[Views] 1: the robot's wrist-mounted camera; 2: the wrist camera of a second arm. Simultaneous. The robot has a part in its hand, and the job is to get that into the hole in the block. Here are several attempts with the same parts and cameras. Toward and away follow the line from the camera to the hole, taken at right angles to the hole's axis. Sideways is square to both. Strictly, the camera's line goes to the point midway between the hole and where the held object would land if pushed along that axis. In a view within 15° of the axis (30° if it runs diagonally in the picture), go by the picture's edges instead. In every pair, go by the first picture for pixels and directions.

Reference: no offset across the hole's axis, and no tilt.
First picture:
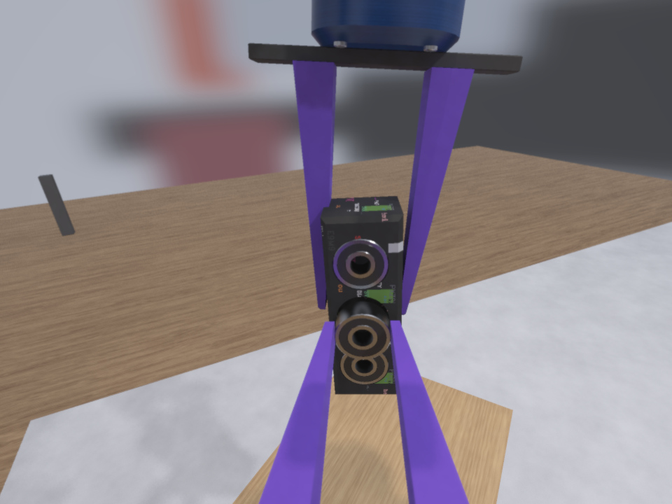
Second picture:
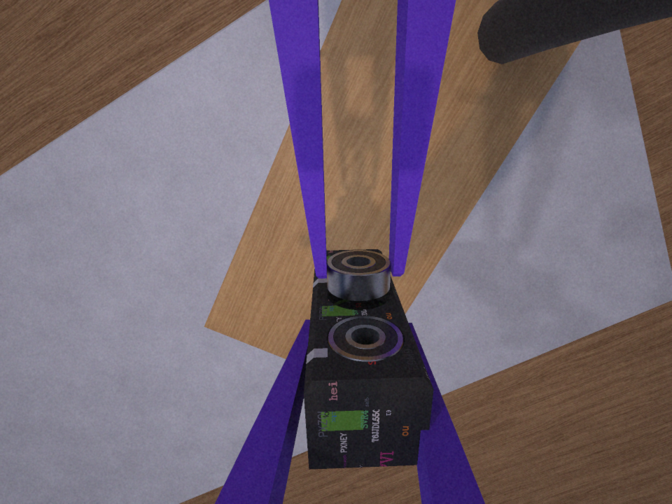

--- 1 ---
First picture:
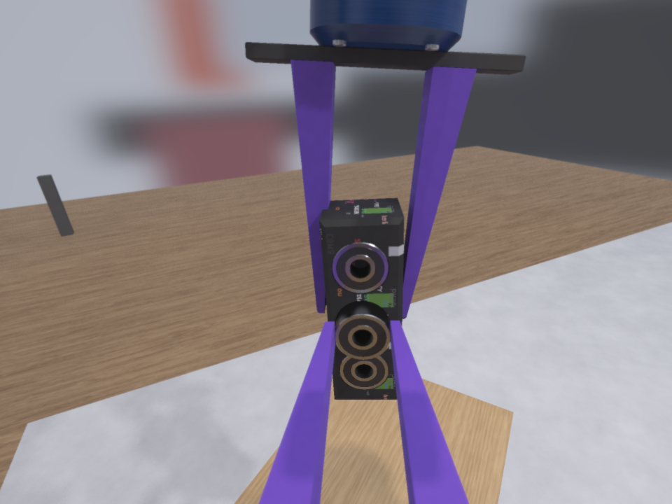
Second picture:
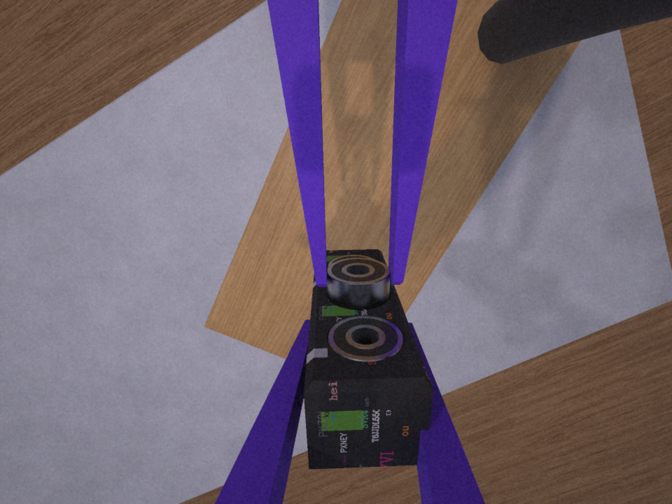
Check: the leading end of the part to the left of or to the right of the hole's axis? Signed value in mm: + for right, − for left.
0.1
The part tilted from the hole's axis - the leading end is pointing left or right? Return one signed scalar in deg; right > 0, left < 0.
0
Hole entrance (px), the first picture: (362, 323)
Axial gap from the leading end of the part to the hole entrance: 0.2 mm

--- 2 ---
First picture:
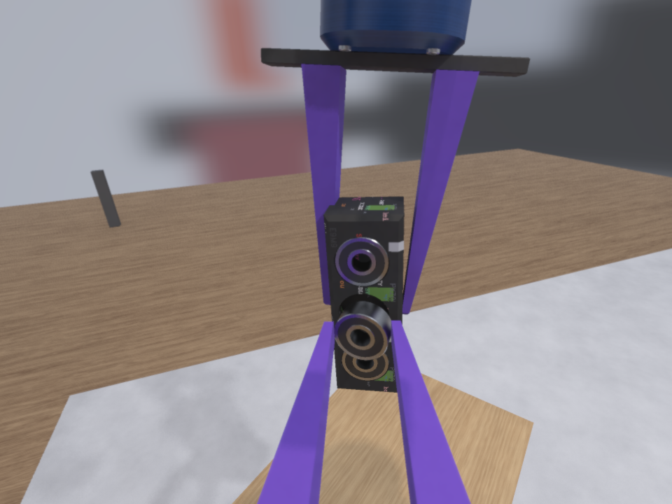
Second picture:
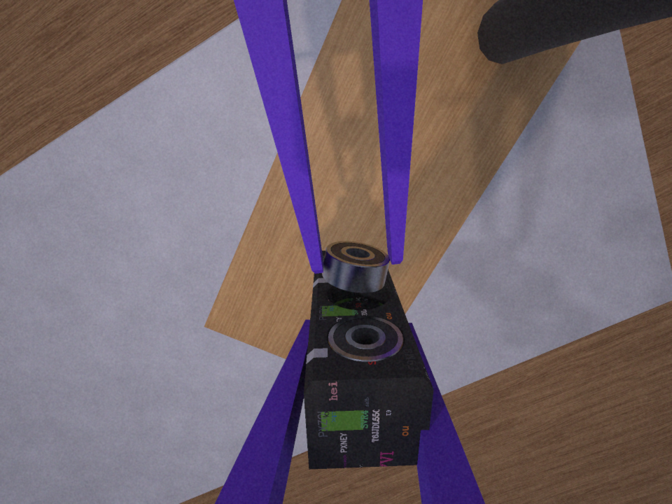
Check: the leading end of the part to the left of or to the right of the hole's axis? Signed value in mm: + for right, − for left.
2.0
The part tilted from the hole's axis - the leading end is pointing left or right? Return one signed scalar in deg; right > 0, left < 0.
10
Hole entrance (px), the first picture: (363, 316)
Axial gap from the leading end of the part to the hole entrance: 7.9 mm

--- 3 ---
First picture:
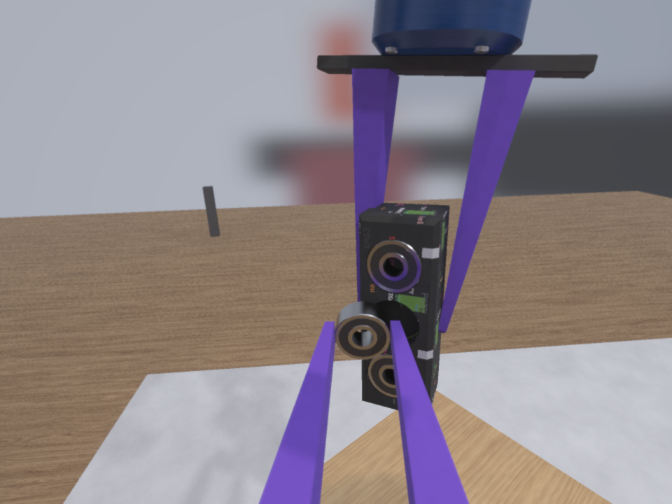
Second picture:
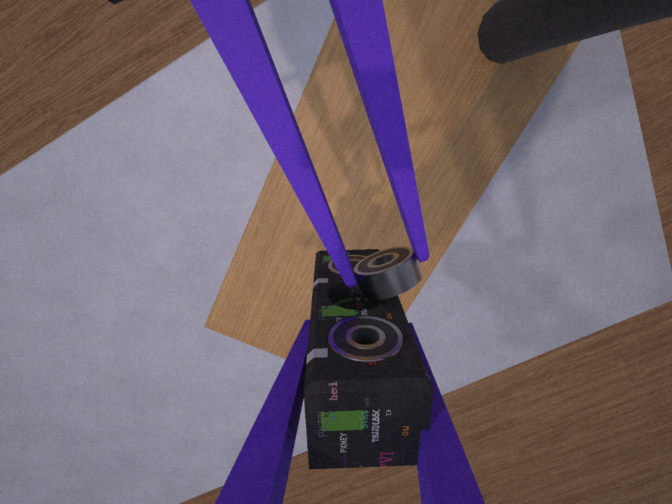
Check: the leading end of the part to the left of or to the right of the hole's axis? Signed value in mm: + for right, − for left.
-12.1
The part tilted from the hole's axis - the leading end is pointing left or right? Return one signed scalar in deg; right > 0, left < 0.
-20
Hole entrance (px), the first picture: (392, 325)
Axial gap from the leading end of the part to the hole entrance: 4.6 mm

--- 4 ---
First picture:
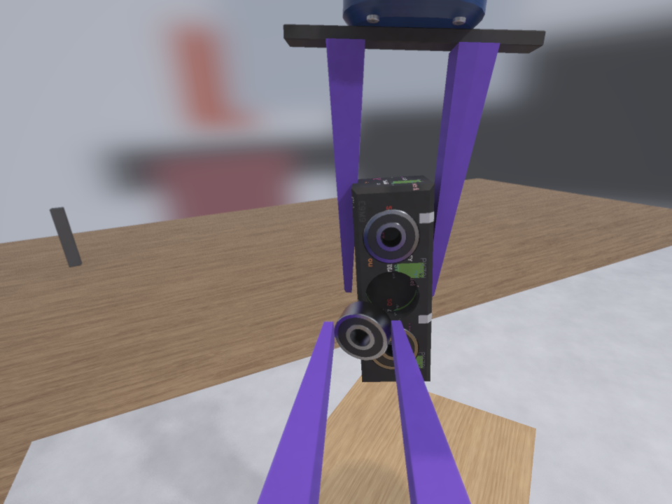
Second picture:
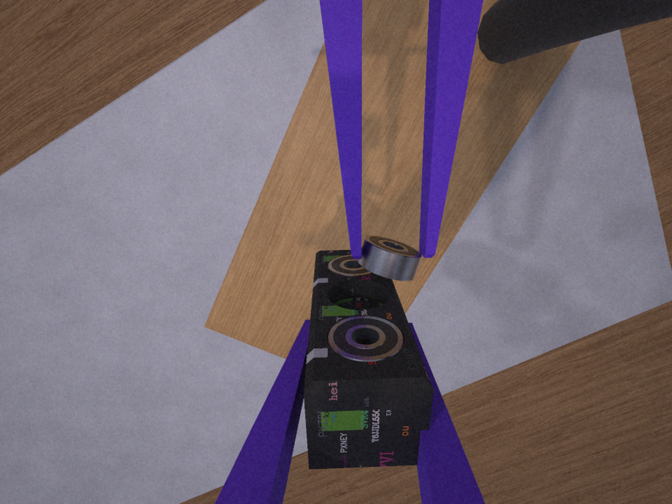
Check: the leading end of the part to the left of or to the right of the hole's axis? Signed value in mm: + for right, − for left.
-13.5
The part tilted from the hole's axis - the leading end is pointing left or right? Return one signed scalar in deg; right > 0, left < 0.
17
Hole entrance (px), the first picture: (392, 296)
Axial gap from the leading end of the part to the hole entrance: 5.8 mm

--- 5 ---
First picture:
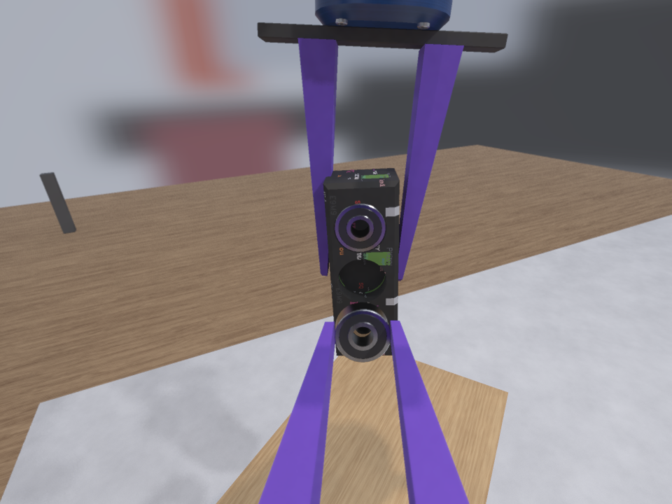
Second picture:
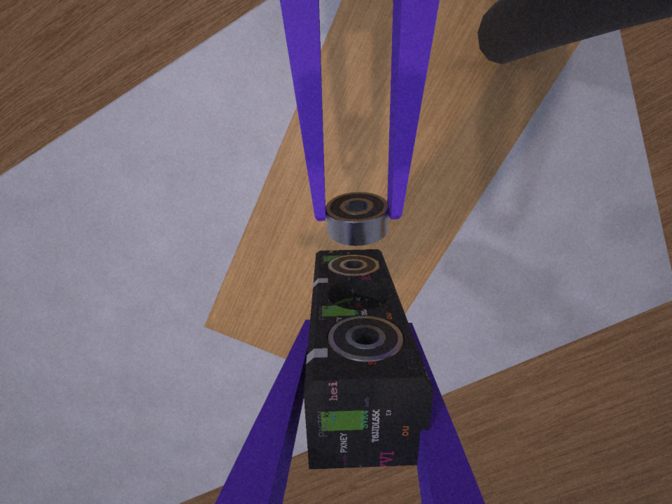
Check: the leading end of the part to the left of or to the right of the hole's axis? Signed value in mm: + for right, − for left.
-0.2
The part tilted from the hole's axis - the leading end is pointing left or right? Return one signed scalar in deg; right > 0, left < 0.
-3
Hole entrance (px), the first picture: (361, 281)
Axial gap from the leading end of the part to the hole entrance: 24.3 mm
